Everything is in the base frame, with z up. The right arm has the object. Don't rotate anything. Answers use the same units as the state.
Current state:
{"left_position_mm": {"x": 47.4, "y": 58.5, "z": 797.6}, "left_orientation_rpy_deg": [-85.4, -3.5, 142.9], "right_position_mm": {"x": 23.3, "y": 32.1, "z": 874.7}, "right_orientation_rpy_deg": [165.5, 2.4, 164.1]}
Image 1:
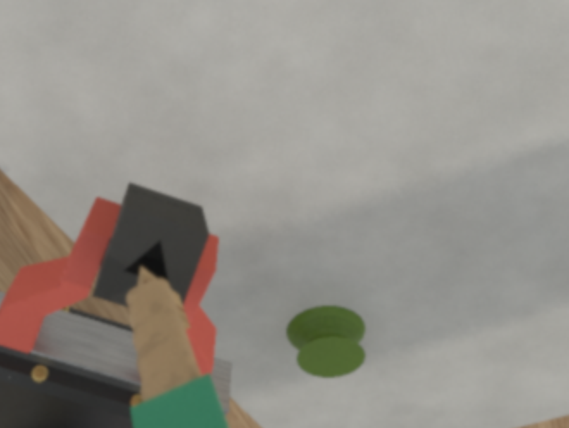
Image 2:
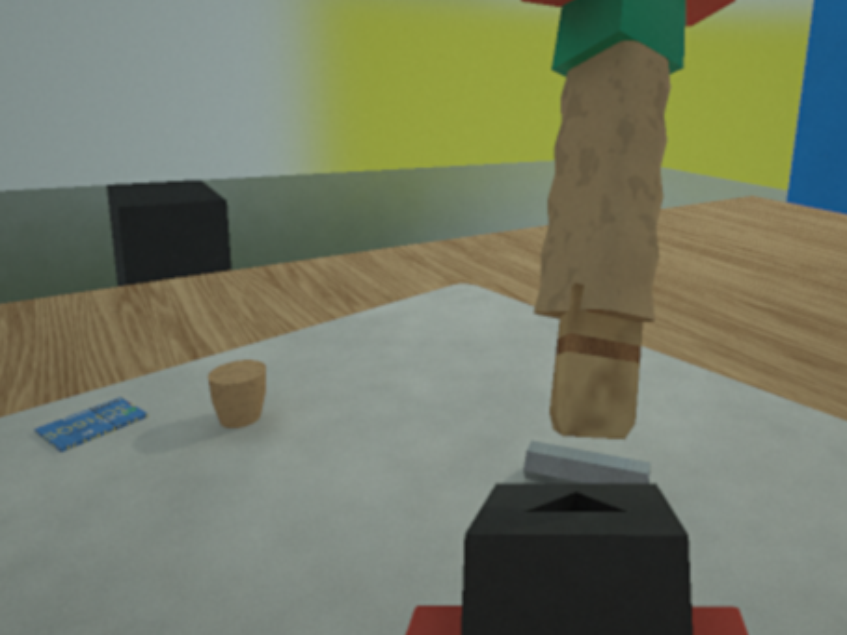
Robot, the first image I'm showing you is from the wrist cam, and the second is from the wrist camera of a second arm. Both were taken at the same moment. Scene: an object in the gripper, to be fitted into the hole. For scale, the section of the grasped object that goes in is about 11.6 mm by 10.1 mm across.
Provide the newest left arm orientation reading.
[-85.4, -3.5, 142.9]
